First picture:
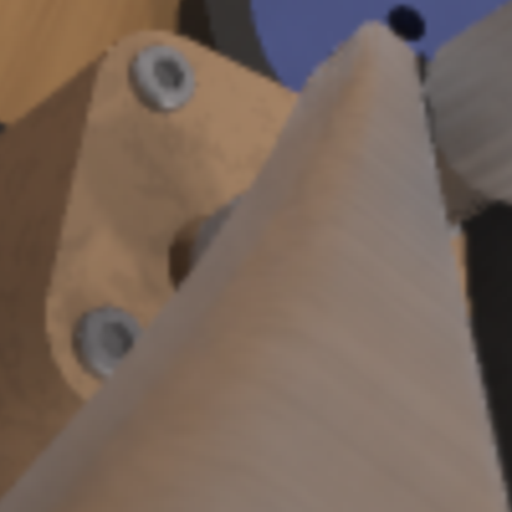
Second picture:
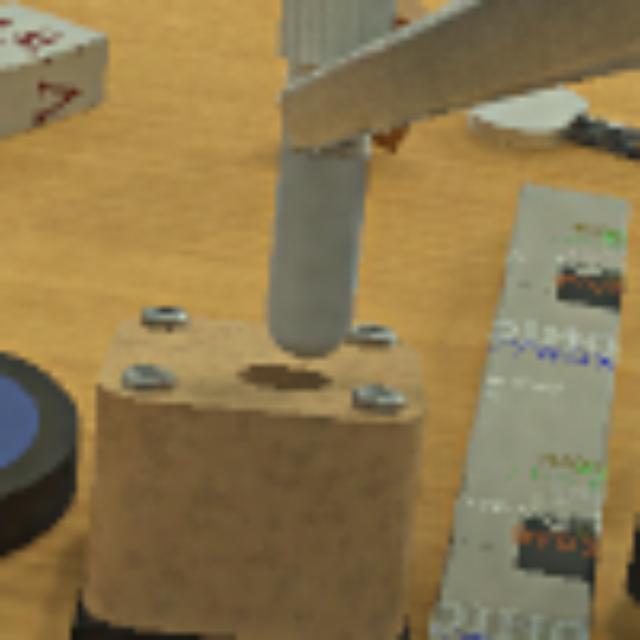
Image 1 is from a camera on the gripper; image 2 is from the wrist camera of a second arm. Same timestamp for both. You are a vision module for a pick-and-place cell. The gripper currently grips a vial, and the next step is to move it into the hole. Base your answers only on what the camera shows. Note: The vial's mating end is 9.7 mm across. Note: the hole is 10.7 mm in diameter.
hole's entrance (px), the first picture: (224, 275)
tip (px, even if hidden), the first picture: (220, 278)
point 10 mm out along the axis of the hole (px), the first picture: (296, 234)
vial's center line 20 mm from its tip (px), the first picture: (375, 190)
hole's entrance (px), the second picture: (283, 377)
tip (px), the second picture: (305, 357)
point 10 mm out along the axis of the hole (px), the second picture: (291, 289)
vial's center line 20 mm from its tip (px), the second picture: (322, 179)
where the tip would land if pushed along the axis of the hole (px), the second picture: (303, 383)
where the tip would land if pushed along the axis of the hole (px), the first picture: (200, 290)
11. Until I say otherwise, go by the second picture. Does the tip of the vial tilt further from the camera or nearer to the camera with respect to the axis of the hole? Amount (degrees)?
0°
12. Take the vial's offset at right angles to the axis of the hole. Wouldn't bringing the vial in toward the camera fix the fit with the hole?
No
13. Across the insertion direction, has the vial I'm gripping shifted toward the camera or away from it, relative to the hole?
It has shifted toward the camera.
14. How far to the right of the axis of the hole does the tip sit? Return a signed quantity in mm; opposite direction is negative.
2.2
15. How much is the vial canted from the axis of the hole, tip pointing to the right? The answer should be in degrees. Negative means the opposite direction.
0
